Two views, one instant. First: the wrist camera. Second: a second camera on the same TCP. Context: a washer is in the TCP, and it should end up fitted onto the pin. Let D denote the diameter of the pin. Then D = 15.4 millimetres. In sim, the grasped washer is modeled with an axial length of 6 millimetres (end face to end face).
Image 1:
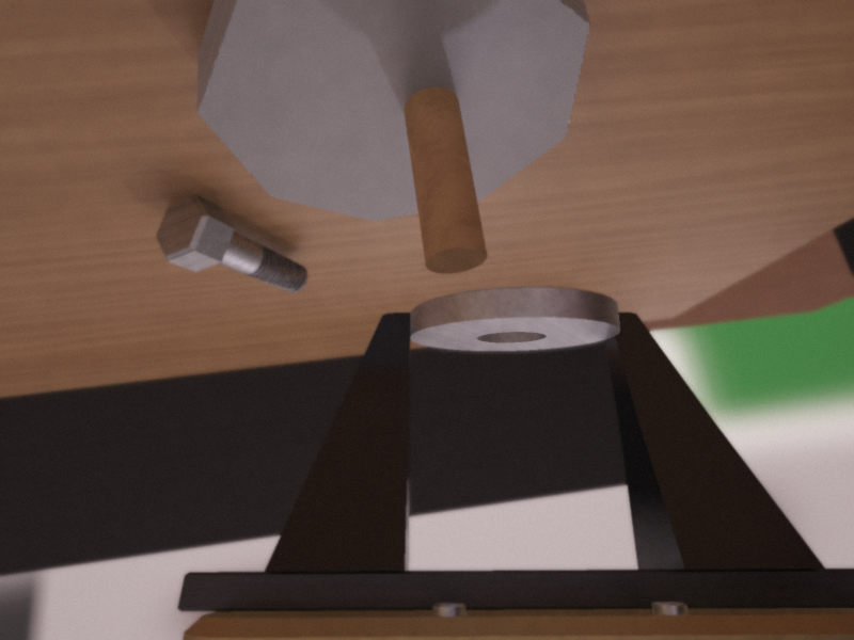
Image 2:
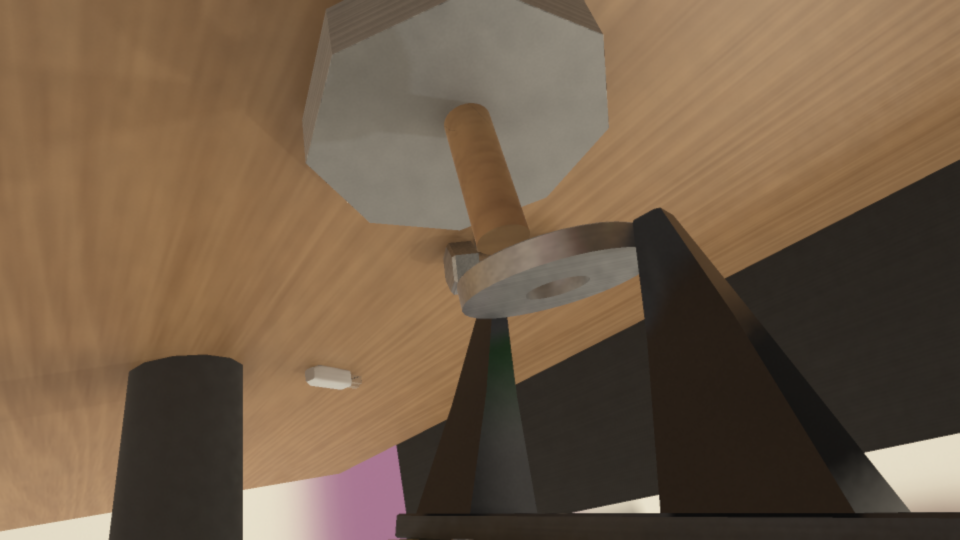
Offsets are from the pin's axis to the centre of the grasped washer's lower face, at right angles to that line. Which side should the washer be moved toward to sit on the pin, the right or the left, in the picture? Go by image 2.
left
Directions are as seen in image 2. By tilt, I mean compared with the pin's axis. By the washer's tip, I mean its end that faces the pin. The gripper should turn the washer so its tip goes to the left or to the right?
So the tip goes to the left.
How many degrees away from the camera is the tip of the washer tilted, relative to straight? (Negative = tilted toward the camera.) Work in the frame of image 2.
-9.0°
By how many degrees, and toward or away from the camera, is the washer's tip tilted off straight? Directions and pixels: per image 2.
9.0 degrees, toward the camera.
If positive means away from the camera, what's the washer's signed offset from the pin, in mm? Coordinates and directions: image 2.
-6 mm
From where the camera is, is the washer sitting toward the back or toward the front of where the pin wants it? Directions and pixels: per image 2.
front
